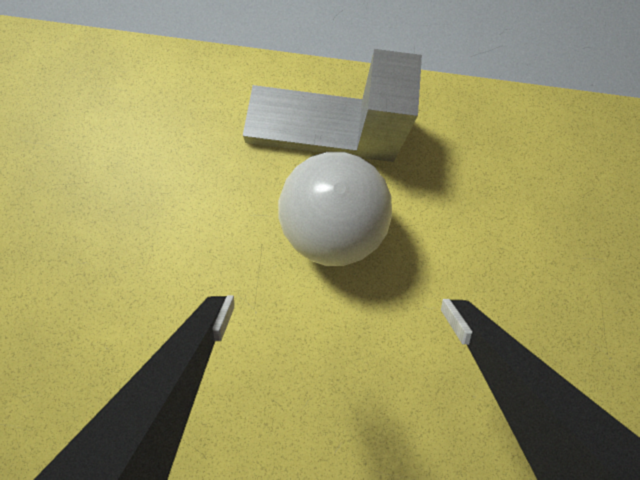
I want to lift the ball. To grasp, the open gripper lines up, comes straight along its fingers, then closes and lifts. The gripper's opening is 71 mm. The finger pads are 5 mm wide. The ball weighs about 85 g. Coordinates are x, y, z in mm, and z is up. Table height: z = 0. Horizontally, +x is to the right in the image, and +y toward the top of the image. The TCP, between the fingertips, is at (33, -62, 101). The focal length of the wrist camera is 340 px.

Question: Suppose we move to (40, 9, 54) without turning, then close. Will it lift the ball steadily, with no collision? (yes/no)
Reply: no

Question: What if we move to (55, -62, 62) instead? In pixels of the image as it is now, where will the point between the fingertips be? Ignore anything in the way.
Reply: (378, 307)

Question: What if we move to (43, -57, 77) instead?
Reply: (357, 295)

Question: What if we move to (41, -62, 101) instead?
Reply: (359, 302)

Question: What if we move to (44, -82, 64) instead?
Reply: (357, 355)

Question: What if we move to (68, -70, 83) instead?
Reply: (423, 326)

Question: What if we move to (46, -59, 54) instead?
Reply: (356, 302)

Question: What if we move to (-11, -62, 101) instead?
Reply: (207, 302)
